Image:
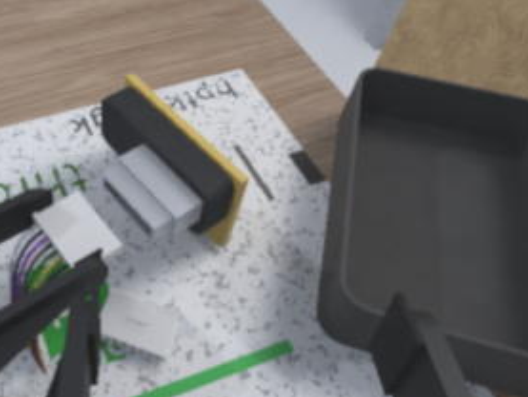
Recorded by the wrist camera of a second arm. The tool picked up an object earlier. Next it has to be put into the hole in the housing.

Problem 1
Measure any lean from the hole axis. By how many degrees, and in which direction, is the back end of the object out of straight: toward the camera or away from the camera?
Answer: 3°, away from the camera
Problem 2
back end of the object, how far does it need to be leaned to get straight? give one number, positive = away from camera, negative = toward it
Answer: -3°
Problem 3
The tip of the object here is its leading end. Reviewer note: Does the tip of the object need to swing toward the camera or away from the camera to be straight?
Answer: The tip needs to swing 3° away from the camera.
